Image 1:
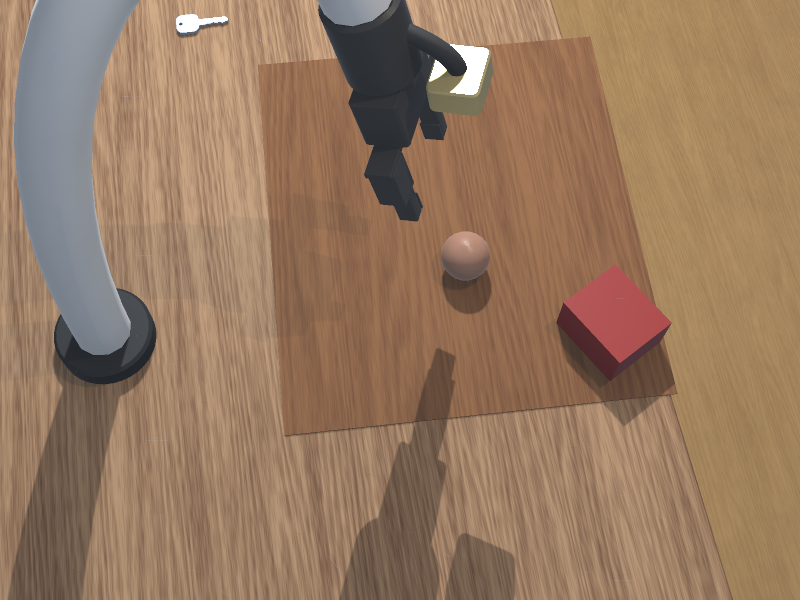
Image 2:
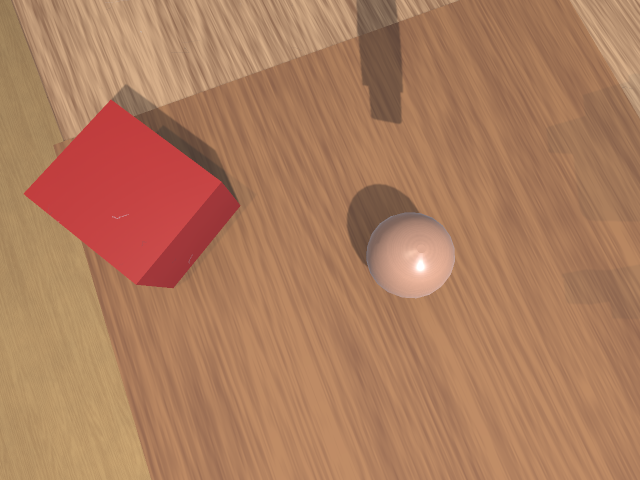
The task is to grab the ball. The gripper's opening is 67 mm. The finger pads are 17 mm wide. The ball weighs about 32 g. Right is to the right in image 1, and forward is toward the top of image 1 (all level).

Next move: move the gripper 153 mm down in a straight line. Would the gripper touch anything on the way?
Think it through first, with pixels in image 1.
Path of the gripper's tip: [424, 172] to [418, 257]
Height above the table: 160 mm to 8 mm
Nothing is in the way.
Answer: No
